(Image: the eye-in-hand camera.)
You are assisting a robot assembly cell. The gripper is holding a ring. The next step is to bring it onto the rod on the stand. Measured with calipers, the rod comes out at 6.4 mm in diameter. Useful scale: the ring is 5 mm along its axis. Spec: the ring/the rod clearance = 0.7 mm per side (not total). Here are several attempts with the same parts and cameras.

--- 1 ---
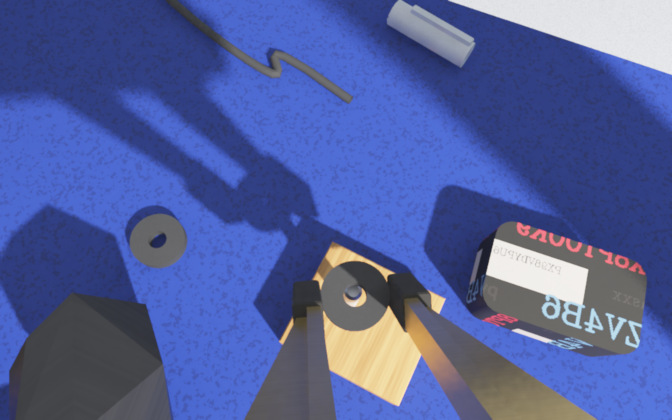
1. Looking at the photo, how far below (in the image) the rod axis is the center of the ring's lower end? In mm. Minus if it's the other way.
2.5
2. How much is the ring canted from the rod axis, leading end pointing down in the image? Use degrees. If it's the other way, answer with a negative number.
-1
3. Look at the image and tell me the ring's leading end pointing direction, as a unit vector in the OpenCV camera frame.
[0.00, 0.30, 0.95]
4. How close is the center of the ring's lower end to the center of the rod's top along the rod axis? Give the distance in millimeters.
Unclear when looking along the axis: probably 0 to 8 mm. A look from the side would help.

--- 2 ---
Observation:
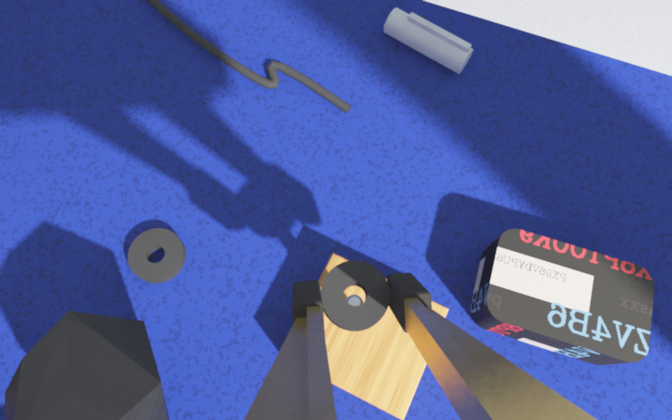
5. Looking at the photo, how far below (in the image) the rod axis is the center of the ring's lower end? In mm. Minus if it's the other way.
-2.1
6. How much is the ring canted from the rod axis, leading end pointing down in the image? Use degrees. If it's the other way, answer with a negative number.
0
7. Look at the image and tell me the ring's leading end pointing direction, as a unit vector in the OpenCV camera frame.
[-0.04, 0.34, 0.94]
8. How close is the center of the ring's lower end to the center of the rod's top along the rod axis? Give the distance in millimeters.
Unclear when looking along the axis: probably 0 to 6 mm. A look from the side would help.

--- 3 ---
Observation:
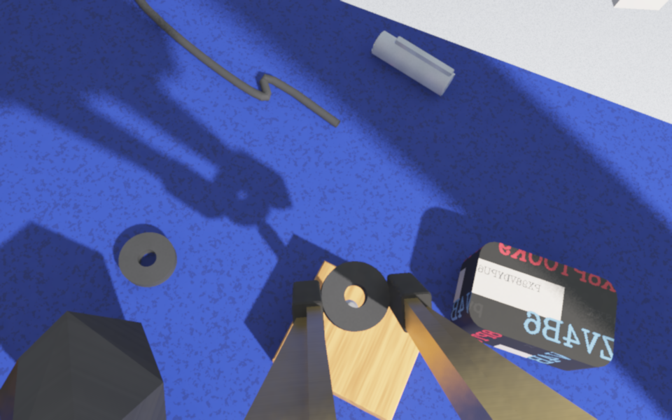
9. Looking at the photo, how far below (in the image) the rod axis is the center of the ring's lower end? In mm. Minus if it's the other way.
-2.0
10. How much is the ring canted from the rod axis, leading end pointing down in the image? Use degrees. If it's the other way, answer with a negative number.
-7
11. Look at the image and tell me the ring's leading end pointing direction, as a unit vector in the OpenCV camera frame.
[-0.13, 0.25, 0.96]
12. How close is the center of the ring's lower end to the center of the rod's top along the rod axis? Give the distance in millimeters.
Unclear when looking along the axis: probably 0 to 15 mm. A look from the side would help.
